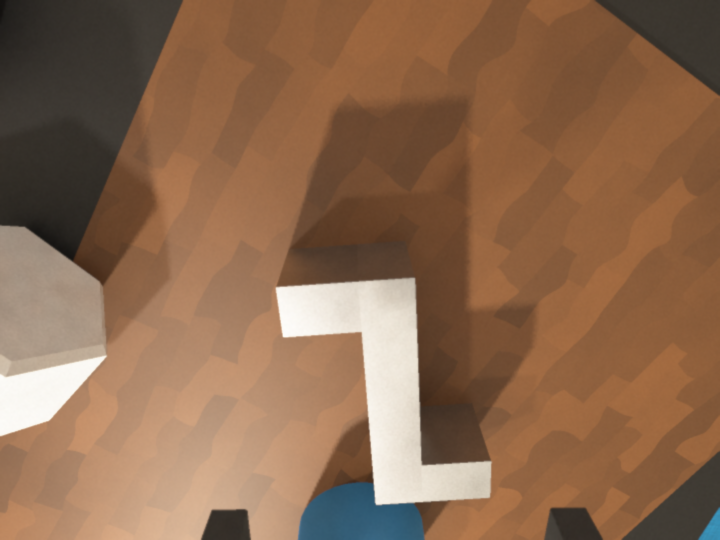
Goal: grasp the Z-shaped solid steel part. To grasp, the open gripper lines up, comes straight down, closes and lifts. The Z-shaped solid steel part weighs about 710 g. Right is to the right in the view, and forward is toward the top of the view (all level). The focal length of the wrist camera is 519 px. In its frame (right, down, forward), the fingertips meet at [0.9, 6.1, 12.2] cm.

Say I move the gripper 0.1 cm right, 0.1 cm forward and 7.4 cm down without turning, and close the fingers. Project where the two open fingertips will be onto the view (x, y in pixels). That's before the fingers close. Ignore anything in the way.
[291, 355] and [481, 354]

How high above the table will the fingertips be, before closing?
2.1 cm

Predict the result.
It's held firmly, and lifts cleanly.

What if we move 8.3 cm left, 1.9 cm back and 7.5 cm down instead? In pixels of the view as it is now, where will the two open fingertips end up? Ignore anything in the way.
[71, 400] and [255, 400]
